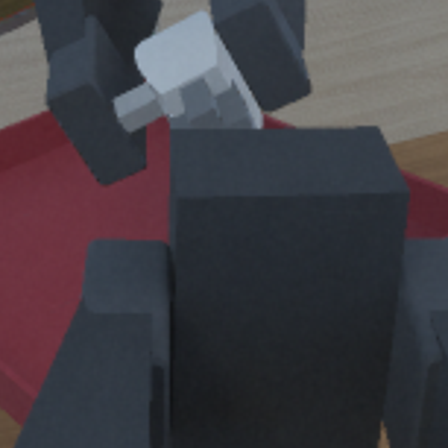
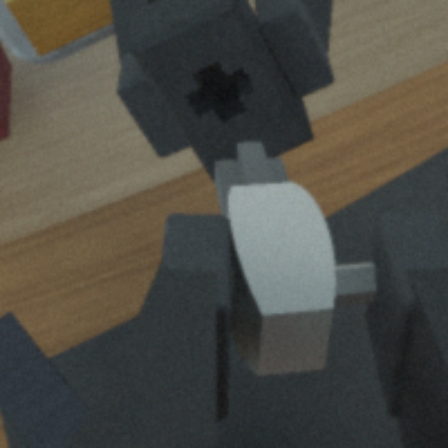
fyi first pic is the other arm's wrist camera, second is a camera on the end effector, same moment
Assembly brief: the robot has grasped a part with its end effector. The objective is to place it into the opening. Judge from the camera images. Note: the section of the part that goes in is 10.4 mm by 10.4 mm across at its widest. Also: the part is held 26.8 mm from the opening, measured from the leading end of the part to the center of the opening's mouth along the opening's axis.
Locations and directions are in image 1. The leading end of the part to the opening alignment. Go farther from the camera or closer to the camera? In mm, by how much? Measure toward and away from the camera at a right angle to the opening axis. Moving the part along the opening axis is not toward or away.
0.8 mm farther

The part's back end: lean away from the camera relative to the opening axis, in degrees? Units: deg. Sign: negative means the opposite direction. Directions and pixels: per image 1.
+4

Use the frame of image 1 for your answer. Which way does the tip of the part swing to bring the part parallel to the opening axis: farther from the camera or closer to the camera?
Farther

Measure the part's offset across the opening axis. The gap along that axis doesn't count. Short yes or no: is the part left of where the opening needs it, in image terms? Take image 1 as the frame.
Yes

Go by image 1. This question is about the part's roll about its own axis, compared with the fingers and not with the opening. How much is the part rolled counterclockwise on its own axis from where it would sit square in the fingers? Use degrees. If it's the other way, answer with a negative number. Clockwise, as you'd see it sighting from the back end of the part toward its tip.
0

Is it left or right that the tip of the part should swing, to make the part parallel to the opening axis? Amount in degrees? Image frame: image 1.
3° left

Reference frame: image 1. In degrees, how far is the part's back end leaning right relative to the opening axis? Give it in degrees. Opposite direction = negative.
-3

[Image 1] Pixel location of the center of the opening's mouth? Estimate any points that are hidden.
(267,252)

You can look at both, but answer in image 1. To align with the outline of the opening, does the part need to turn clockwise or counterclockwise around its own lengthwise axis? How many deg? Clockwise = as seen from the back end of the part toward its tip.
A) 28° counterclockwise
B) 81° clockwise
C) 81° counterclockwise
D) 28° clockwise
A

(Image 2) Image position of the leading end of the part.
(247,168)

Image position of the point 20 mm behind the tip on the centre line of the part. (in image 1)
(201,94)

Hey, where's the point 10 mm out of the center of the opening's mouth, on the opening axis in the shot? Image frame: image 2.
(223,121)

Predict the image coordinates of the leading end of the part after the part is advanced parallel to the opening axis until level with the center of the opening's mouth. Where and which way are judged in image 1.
(238,252)

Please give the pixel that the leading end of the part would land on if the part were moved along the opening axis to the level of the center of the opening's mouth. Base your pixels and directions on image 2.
(235,85)

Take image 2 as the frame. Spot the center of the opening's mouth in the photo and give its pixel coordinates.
(220,93)

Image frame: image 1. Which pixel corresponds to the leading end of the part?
(219,145)

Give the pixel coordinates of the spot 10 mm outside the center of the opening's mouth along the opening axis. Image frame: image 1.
(257,208)

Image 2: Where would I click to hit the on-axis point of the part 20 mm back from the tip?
(270,252)

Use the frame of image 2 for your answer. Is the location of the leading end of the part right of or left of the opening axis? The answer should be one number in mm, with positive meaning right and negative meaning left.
+2.9

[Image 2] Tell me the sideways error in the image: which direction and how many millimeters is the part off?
Right, 2.9 mm

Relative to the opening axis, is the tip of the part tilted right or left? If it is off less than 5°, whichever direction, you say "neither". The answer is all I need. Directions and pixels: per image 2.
neither
